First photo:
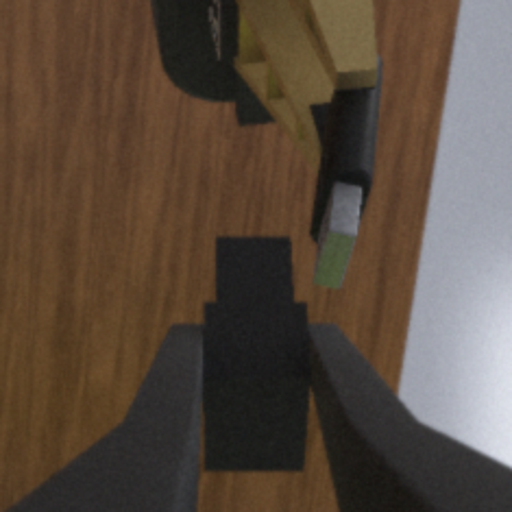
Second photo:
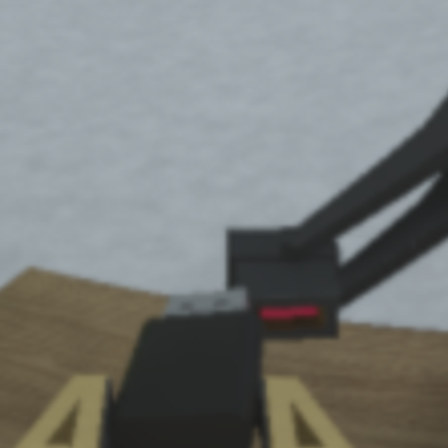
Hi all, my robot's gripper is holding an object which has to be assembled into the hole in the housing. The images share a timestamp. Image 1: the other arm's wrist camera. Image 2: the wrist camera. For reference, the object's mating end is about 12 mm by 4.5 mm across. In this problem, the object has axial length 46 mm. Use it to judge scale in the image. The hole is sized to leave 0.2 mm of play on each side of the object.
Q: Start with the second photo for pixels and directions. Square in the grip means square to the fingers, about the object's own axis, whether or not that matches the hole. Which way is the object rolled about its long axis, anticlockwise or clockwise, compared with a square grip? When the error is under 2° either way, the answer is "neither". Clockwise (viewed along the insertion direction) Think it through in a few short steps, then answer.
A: Across its tip, its midline runs from (170, 307) to (247, 299)
Square in the fingers, that would run from (170, 302) to (247, 304)
So it's rolled about 9° anticlockwise
Final answer: Anticlockwise
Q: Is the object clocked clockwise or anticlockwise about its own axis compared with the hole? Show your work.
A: Across its tip, its midline runs from (170, 307) to (247, 299)
Matched to the hole, that would run from (170, 302) to (247, 305)
So it's rolled about 9° anticlockwise
Final answer: Anticlockwise
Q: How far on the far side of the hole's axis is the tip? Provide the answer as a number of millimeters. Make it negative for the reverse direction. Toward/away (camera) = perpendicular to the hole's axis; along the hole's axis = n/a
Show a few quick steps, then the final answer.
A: The second photo: tip at (208, 303), hole at (289, 319)
The first photo: tip at (333, 261), hole at (252, 277)
Let g be the gap along the axis, d the offset away from the second photo's camera, and s the offset to the right in the second photo
s ≈ -12.8 mm
In the second photo it looks -4.5 mm out along the axis: 0.54 g + 0.84 d + 0.05 s = -4.5
In the first photo it looks 2.2 mm out along the axis: 0.76 g + 0.09 d + 0.65 s = 2.2
Solving: g = 15.6 mm, d = -14.6 mm
Final answer: -14.6
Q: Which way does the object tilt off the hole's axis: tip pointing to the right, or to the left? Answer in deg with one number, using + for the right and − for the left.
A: 4
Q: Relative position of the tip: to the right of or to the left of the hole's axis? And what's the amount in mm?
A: 12.8 mm left
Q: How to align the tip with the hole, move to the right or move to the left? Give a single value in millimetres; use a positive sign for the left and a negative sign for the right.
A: -12.8
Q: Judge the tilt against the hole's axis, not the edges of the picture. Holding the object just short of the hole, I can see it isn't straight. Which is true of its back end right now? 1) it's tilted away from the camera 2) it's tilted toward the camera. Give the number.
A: 2
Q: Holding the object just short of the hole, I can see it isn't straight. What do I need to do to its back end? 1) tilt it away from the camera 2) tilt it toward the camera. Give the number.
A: 1
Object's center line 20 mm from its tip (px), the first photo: (343, 179)
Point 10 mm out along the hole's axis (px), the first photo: (250, 224)
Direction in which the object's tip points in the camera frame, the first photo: [-0.15, 0.64, -0.75]
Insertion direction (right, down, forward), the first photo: [0.00, 0.72, -0.70]
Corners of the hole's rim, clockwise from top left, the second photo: (253, 309), (325, 306), (324, 328), (253, 331)
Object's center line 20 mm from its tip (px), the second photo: (197, 355)
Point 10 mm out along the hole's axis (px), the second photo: (294, 348)
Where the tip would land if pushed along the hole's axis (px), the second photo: (207, 258)
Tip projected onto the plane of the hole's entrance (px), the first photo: (340, 340)
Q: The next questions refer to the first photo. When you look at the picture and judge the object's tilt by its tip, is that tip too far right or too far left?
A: The tip is too far left.
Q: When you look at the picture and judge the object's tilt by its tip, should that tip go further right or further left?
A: The tip should go further right.
